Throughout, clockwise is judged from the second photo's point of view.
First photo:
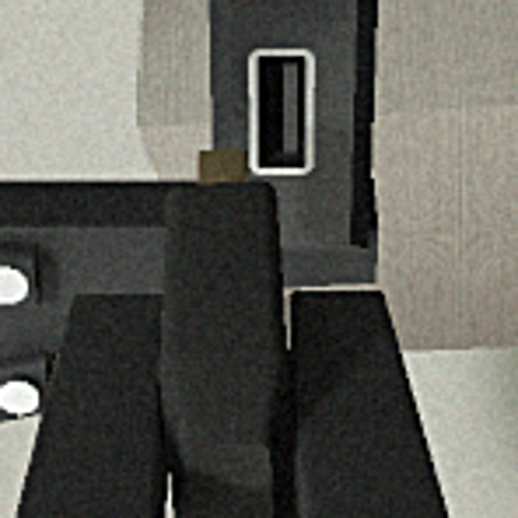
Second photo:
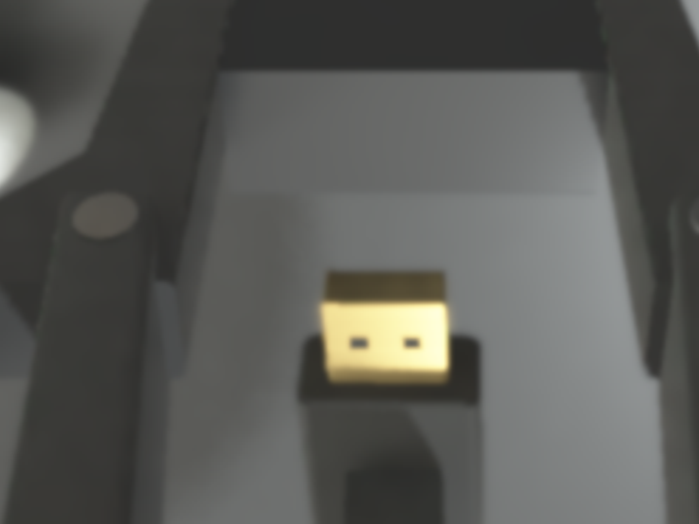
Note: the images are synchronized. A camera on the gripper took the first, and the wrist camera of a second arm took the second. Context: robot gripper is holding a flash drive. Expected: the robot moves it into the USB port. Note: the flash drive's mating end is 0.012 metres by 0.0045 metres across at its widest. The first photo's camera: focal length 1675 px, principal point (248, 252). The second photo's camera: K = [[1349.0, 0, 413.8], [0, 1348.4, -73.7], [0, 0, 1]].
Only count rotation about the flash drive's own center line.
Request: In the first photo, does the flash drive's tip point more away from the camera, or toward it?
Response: Away
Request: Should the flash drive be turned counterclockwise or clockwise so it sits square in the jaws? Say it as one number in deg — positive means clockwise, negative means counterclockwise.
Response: -2.5
